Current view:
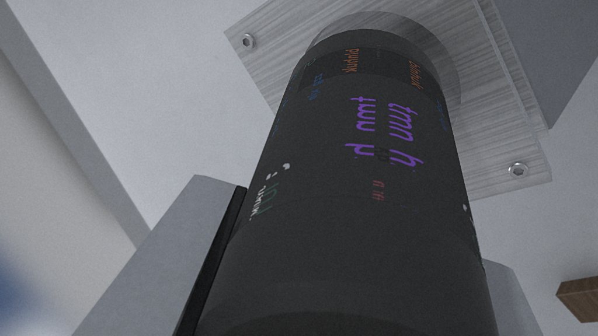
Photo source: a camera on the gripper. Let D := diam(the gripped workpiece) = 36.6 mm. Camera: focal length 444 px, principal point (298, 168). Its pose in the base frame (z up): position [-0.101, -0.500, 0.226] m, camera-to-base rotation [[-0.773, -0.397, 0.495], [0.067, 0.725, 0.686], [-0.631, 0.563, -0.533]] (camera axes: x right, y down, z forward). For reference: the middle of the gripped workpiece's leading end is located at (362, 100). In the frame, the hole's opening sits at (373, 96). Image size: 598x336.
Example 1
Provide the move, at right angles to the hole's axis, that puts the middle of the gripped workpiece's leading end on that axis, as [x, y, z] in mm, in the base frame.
[-1.5, 0.4, -0.4]

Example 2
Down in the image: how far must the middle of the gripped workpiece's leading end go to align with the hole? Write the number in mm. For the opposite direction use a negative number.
0.4

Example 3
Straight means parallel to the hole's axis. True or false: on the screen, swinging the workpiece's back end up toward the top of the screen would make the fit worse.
False

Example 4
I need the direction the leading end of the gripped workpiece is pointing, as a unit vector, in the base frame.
[0.51, 0.12, -0.85]

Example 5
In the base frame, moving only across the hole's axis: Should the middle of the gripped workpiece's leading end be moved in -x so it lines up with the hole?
yes

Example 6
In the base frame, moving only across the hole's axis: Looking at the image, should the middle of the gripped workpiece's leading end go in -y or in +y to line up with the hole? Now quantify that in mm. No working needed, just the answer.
+y, 0.4 mm

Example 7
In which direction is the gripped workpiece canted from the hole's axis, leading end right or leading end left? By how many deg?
left, 15°

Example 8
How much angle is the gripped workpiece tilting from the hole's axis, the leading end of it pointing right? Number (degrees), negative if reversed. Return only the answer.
-15
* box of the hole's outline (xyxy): [298, 11, 461, 167]
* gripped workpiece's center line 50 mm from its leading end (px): (350, 258)
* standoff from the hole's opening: 4.5 mm
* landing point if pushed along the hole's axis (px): (368, 93)
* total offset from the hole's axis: 1.6 mm
